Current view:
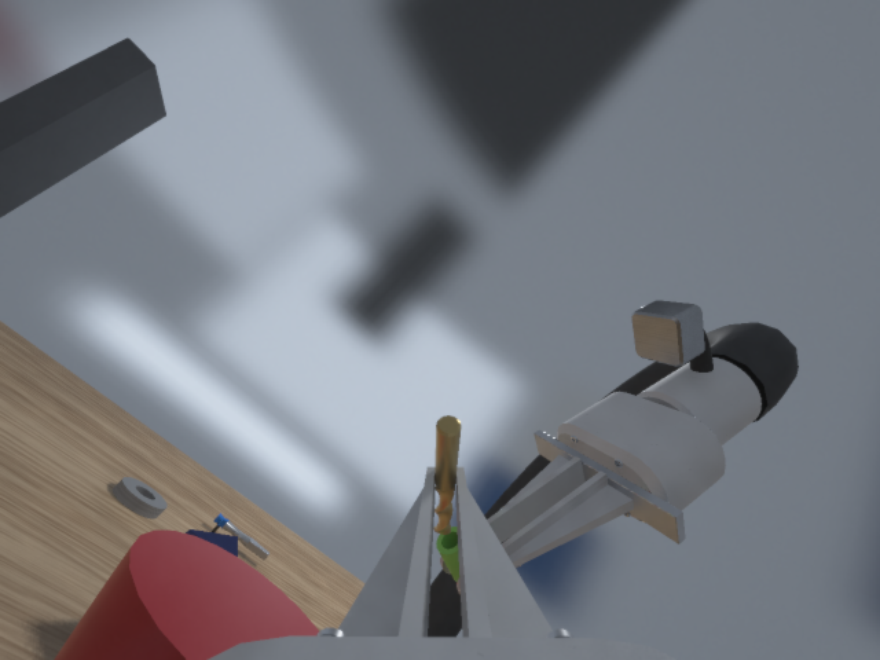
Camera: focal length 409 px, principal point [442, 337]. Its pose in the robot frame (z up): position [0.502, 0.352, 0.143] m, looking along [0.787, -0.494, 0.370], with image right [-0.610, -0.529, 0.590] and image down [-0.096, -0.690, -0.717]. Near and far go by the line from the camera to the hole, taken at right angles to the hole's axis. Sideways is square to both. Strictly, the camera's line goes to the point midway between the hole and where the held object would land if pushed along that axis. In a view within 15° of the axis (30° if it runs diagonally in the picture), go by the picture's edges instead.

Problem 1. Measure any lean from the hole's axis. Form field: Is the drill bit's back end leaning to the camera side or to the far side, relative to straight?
The back end leans 27° to the camera side.

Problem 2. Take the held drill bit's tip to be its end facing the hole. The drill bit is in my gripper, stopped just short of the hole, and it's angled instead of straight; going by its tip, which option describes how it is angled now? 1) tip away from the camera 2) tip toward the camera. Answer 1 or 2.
1

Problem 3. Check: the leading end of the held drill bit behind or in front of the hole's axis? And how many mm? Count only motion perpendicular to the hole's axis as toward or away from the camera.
3.5 mm in front

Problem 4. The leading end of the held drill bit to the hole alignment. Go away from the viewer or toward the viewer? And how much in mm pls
3.5 mm away

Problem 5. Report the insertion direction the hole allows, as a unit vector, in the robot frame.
[0.00, -0.97, -0.26]

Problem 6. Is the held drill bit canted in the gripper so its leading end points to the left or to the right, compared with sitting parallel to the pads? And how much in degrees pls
2° left

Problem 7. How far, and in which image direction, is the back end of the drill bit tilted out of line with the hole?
12° to the right

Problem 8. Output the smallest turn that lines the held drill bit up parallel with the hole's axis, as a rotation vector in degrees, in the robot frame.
[-3, 8, -28]

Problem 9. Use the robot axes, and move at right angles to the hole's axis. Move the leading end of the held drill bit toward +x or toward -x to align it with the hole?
+x

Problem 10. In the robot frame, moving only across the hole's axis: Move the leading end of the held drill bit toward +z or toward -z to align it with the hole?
+z

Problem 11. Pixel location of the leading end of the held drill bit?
[442, 530]

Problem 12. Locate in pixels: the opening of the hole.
[450, 540]

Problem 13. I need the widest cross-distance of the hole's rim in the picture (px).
20

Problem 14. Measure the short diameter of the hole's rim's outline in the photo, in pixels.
15

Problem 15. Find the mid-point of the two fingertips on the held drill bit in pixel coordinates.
[445, 479]

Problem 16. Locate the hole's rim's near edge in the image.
[454, 547]

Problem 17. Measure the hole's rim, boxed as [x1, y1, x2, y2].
[441, 531, 459, 549]

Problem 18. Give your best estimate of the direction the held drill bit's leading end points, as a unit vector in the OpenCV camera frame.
[-0.03, 0.72, 0.69]

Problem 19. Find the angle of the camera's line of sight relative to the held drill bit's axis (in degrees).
21

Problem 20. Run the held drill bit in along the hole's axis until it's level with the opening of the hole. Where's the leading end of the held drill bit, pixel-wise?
[450, 546]
